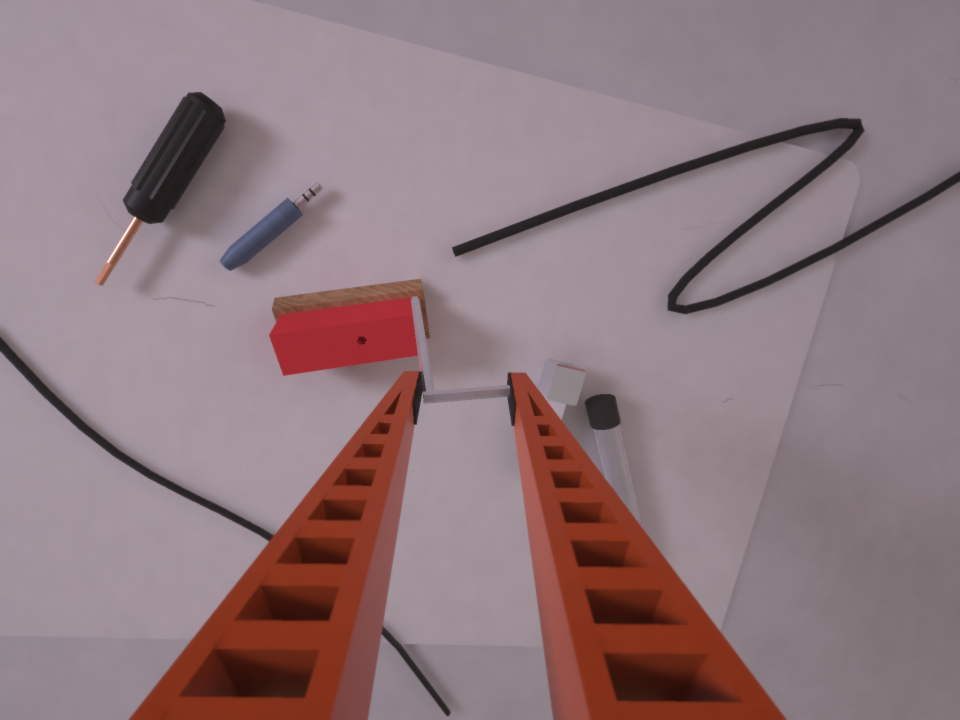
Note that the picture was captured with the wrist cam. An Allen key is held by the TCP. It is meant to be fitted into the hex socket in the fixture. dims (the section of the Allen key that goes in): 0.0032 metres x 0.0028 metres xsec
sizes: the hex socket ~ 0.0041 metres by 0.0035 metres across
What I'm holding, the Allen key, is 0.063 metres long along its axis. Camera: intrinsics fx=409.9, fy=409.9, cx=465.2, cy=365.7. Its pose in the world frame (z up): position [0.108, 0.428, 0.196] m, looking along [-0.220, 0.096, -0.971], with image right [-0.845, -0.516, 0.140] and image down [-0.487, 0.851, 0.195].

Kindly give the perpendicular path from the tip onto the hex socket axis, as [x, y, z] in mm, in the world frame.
[8.5, 27.3, -5.1]

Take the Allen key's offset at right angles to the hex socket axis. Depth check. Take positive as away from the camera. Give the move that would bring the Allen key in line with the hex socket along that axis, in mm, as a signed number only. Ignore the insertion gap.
+20.1

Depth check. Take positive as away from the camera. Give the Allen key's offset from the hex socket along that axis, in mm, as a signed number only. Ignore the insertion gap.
-20.1

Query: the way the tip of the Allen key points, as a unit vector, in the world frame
[0.22, -0.30, -0.93]

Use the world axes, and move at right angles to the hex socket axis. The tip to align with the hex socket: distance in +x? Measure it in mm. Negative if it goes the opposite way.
+8.5

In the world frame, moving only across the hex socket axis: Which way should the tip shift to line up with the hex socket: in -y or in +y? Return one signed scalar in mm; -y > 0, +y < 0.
-27.3

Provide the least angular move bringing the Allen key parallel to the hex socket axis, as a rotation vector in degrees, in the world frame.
[4, 2, 0]

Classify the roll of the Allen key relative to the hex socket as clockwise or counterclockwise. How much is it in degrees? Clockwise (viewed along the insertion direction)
Unclear from this view: probably between 33.0 degrees clockwise and 0.0 degrees. A closer look or another angle would help.

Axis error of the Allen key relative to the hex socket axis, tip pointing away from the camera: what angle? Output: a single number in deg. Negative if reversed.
-4.5
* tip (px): (415,299)
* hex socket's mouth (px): (362,340)
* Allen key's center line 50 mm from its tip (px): (425,372)
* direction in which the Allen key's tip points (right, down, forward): [-0.16, -0.55, 0.82]
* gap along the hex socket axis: 6.3 mm
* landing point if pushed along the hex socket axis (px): (414,294)
